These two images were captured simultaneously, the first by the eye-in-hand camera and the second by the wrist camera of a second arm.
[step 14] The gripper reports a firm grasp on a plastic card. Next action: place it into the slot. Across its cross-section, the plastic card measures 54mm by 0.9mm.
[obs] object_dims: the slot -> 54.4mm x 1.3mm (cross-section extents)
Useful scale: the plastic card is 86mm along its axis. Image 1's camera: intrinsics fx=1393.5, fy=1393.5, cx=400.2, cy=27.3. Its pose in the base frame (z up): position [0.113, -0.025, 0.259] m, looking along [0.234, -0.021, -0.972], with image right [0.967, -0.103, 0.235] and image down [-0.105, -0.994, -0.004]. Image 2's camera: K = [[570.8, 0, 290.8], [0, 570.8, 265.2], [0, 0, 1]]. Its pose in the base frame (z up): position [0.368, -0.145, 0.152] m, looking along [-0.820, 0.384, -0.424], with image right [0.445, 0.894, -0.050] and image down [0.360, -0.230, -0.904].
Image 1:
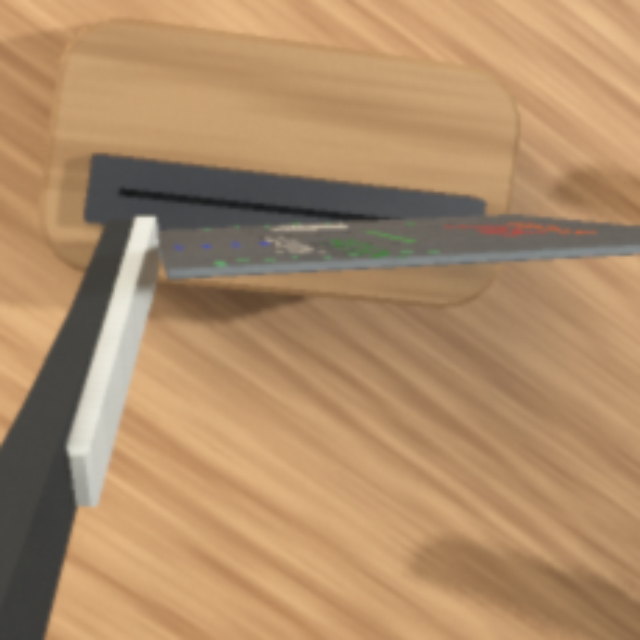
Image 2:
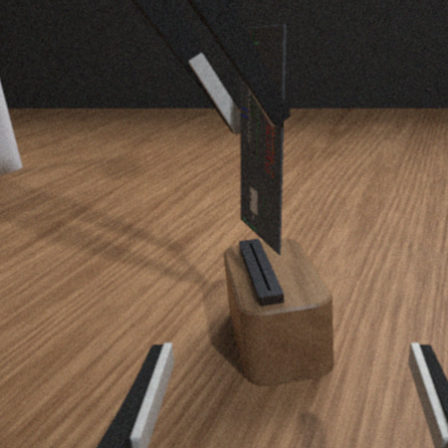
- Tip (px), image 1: (338,225)
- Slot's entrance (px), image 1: (292,210)
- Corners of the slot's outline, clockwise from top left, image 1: (126,188), (450,224), (449,232), (125,196)
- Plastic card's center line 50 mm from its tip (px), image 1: (402,240)
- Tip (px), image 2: (258,235)
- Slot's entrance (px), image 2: (259,264)
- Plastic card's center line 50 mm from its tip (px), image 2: (259,120)
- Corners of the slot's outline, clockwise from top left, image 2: (249,244), (251,243), (270,289), (267,289)
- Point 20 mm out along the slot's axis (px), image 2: (255,224)
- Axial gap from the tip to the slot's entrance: 16.1 mm
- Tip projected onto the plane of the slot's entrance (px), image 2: (261,268)
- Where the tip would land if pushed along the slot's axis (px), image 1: (319,211)

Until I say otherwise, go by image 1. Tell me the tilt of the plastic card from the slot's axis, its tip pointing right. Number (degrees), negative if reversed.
2.7

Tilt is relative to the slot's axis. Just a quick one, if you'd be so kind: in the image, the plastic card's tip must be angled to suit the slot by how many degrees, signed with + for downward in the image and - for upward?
-5.8°

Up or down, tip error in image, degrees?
Down 5.8°

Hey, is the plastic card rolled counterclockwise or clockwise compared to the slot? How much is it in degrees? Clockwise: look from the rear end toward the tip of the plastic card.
Counterclockwise, 8.9°

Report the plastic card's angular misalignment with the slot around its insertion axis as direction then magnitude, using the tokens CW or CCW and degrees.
CCW 8.9

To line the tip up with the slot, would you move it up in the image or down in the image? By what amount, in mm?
Up, 0.3 mm

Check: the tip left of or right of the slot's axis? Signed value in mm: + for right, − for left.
4.4

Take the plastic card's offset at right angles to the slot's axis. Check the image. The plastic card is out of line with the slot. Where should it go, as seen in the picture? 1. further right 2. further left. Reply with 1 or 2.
2
